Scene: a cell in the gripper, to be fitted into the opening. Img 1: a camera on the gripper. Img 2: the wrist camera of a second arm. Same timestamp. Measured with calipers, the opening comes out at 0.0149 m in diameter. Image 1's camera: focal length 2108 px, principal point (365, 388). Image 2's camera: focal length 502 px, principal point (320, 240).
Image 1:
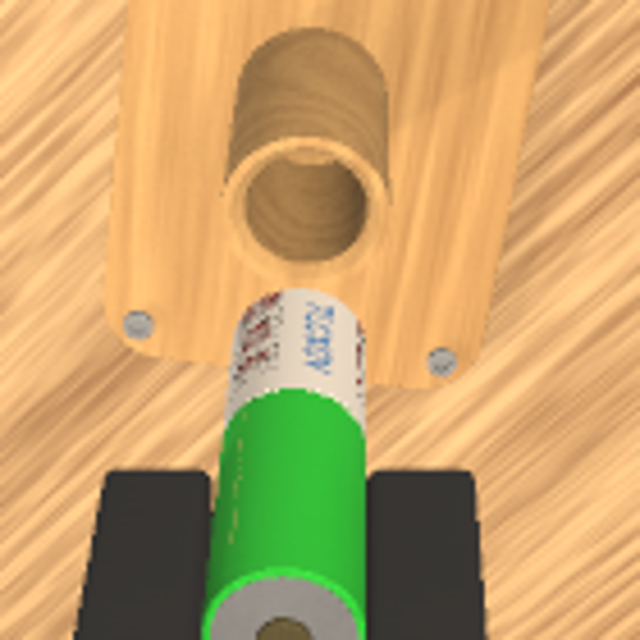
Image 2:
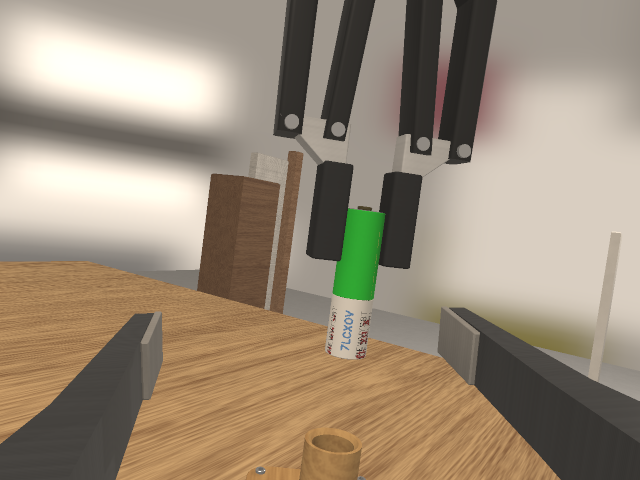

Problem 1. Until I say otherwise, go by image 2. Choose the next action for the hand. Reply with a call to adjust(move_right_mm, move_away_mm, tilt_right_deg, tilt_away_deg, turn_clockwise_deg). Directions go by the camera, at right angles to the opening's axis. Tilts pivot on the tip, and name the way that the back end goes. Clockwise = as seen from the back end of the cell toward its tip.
adjust(0.1, 0.0, 0, 0, 0)
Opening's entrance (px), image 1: (305, 214)
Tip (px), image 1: (299, 345)
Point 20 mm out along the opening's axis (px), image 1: (301, 295)
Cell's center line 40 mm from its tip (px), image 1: (287, 569)
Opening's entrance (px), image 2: (333, 440)
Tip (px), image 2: (345, 353)
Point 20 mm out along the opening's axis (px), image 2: (341, 384)
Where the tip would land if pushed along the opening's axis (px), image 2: (333, 440)
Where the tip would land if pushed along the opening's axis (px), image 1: (306, 214)
